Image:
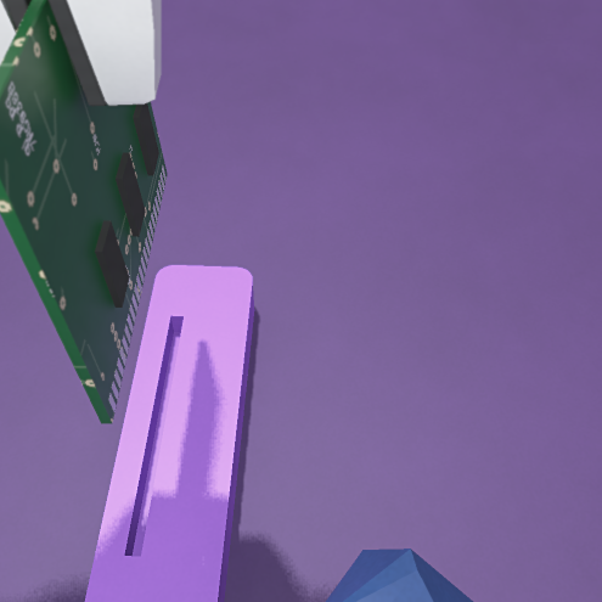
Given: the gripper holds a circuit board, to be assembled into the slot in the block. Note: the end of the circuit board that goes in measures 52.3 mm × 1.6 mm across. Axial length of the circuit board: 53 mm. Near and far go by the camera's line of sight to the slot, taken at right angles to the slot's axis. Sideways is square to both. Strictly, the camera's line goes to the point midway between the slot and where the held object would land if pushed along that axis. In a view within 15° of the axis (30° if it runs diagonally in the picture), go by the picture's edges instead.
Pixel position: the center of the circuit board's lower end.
[139, 283]
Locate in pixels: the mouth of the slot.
[157, 422]
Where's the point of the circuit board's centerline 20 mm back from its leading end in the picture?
[111, 196]
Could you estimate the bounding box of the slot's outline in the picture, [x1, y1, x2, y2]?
[124, 315, 183, 556]
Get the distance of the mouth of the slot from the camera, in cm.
16.1 cm
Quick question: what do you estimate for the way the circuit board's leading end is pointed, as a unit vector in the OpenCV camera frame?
[-0.01, 0.65, 0.76]
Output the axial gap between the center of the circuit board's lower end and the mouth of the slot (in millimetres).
38.8
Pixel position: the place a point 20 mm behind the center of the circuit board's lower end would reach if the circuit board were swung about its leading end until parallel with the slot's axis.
[117, 195]
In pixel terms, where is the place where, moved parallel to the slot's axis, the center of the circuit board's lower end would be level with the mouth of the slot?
[168, 405]
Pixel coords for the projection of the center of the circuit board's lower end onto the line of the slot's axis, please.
[124, 301]
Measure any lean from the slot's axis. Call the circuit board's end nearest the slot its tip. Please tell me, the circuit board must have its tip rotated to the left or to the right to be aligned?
To the left.
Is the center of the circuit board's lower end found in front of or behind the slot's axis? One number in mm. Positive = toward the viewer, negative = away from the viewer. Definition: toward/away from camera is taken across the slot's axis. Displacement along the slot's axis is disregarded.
-3.1
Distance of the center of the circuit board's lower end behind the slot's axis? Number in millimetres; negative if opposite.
3.1
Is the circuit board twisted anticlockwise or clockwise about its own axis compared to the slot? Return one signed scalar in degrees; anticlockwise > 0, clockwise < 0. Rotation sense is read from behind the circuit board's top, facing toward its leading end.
0
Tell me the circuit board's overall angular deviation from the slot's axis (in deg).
3
